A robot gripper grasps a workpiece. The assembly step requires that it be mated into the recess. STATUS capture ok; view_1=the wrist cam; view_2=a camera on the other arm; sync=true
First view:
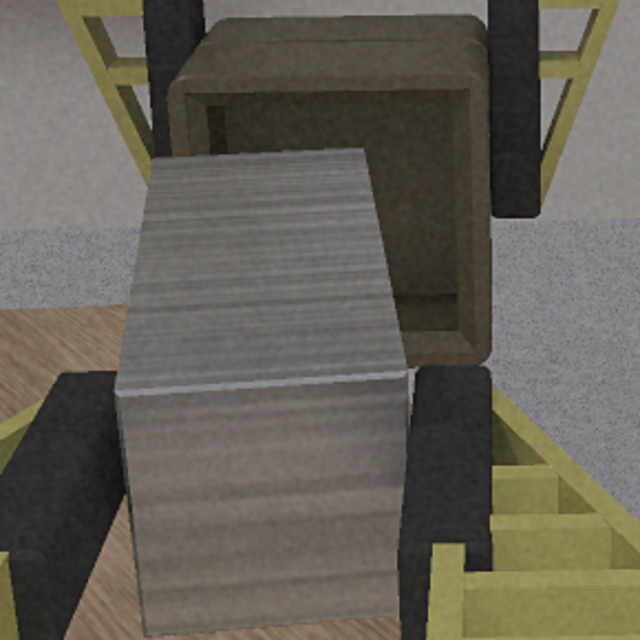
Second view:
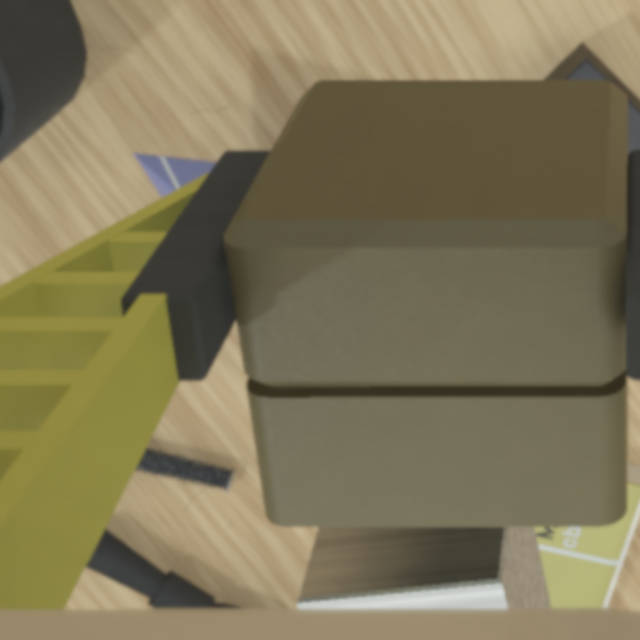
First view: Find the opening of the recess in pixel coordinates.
[334, 227]

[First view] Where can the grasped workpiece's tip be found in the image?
[266, 249]

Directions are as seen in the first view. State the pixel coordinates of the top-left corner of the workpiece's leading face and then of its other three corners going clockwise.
[152, 157], [363, 146], [372, 335], [172, 349]

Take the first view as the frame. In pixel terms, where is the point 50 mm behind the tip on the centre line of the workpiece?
[271, 468]

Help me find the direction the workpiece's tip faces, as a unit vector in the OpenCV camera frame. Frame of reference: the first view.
[-0.14, -0.41, 0.90]

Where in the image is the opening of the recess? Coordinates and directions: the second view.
[464, 418]

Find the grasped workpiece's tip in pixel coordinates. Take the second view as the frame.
[412, 518]

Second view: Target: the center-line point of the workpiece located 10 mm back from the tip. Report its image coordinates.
[430, 583]

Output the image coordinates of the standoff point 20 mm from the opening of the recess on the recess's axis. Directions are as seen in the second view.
[473, 559]

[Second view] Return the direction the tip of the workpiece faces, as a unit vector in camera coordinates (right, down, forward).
[-0.12, -0.88, -0.47]

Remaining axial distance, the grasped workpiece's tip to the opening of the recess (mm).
12.4 mm

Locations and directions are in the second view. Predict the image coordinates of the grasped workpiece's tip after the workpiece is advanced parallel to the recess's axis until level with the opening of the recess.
[404, 428]

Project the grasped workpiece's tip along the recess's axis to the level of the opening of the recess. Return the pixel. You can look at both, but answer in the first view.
[278, 214]

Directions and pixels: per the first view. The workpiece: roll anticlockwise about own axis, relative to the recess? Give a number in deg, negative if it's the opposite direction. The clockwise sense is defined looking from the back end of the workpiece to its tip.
0

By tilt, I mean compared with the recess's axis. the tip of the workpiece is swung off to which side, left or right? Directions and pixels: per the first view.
left

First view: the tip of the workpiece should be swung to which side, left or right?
right

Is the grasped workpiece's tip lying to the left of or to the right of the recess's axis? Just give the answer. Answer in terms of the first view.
Left

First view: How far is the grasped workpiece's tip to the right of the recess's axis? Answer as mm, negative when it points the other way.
-6.5
